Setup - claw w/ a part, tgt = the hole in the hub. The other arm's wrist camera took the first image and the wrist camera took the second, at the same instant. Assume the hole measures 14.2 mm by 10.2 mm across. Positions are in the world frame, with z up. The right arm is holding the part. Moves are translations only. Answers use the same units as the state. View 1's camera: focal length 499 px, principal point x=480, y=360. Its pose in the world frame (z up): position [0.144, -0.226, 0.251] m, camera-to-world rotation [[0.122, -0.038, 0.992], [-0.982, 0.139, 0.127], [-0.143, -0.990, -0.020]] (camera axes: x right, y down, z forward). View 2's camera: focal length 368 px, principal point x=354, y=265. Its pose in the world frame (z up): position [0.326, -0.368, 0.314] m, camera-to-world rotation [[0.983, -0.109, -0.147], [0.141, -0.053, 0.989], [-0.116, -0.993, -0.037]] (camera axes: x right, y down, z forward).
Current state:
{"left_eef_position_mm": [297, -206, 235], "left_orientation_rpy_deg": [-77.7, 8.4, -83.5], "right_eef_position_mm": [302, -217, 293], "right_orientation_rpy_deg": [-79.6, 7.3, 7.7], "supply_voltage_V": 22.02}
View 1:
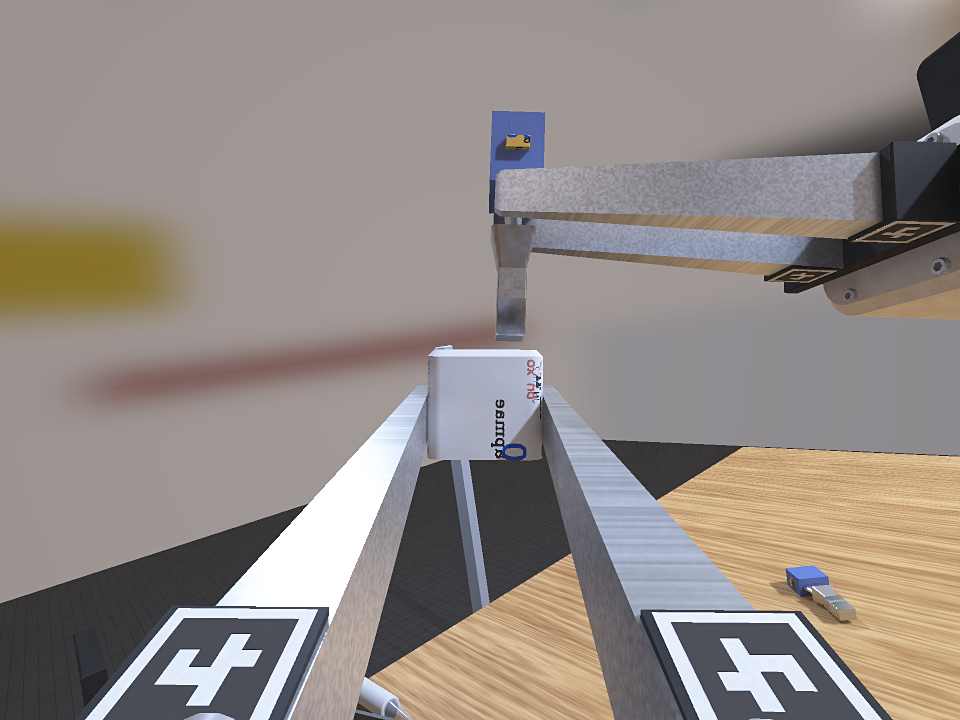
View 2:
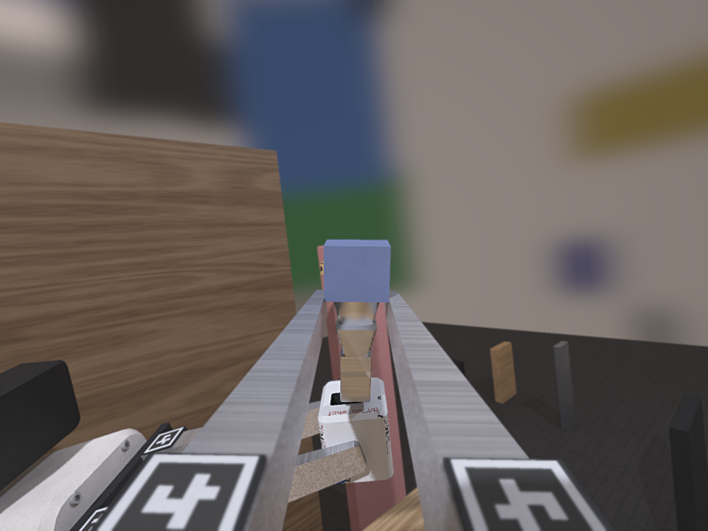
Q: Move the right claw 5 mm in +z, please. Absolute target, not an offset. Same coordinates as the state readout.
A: [302, -217, 298]

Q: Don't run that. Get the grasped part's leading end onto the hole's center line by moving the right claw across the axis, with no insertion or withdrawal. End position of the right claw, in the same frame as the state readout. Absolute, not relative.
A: [297, -212, 294]

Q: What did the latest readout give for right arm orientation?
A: [-79.6, 7.3, 7.7]
